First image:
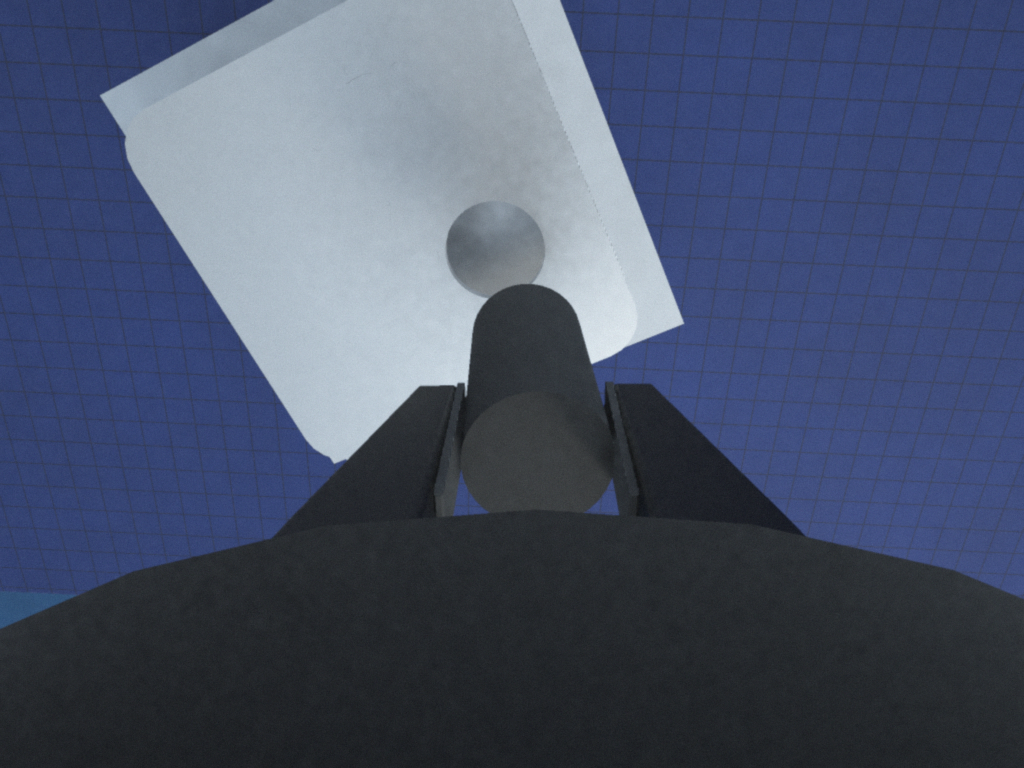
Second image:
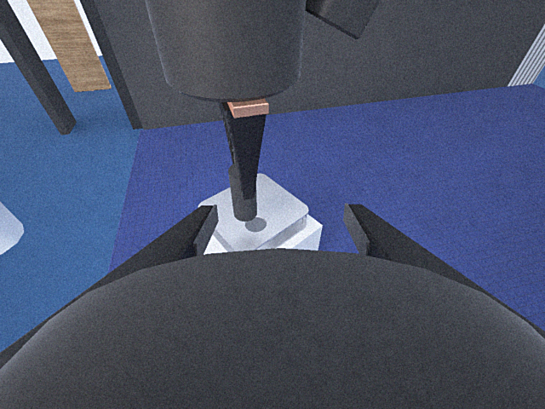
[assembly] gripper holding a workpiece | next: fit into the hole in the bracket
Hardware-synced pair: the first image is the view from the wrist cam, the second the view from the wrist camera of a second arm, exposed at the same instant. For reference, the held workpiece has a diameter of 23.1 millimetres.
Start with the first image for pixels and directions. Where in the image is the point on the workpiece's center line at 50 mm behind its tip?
(537, 451)
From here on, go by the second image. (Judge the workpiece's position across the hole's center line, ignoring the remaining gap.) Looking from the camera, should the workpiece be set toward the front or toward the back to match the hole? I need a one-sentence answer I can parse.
It should be set toward the back.
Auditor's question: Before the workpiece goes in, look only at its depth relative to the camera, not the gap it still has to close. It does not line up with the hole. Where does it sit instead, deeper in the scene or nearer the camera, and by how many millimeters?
Nearer the camera, 9.3 mm
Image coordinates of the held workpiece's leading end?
(245, 212)
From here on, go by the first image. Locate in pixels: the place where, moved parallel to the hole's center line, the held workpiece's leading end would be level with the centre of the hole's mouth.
(527, 294)
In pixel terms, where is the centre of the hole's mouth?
(495, 251)
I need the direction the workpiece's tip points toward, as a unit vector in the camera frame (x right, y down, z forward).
[-0.01, -0.41, 0.91]
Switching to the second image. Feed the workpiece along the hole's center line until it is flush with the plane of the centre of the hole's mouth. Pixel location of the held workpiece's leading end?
(247, 231)
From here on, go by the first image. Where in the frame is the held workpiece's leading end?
(526, 336)
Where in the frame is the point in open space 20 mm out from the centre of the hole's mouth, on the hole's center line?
(491, 276)
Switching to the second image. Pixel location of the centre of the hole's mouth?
(255, 223)
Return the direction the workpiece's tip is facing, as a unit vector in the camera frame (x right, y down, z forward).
[-0.02, 0.69, 0.72]
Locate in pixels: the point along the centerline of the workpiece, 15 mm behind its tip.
(244, 202)
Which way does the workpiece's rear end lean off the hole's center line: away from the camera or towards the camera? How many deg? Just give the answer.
Towards, 2°
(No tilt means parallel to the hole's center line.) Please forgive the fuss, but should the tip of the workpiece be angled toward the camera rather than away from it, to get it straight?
Yes
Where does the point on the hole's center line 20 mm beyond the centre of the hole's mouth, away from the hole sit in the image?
(254, 210)
